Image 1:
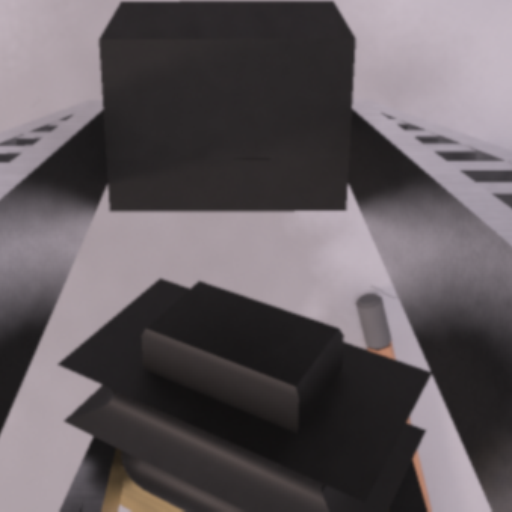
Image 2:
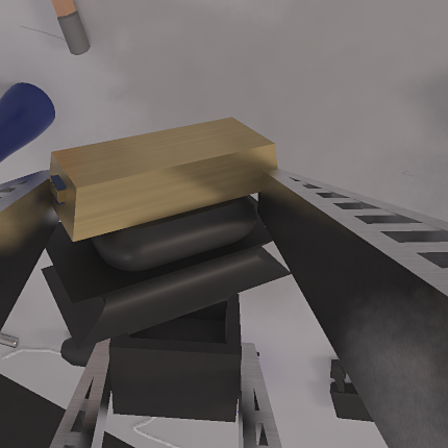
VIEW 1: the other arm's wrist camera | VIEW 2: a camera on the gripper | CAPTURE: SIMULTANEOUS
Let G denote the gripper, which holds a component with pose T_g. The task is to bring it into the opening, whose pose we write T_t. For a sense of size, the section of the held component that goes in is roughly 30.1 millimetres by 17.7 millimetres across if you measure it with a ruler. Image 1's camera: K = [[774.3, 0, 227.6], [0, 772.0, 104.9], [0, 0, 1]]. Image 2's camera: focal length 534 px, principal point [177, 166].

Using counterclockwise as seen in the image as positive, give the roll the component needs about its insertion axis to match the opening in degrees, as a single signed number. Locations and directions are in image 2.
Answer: -31
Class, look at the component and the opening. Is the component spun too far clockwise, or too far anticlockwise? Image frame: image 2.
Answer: anticlockwise
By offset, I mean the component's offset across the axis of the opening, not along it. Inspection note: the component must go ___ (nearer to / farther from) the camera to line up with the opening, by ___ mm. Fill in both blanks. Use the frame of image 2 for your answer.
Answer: Farther from, 14.7 mm
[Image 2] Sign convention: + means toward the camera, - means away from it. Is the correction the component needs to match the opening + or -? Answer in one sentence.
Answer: The correction is -.
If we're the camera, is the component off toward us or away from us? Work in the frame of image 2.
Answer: toward us
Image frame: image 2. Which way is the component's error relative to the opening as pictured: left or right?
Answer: Left
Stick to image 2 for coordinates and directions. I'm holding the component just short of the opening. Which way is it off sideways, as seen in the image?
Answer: Left.
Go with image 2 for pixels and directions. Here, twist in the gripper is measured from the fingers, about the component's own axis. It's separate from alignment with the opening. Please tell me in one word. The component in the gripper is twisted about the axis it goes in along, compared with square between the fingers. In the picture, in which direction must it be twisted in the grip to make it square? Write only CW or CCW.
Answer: CW
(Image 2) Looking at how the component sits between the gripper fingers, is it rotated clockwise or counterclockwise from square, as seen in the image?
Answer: Counterclockwise
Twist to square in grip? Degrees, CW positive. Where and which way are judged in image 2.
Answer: +25°
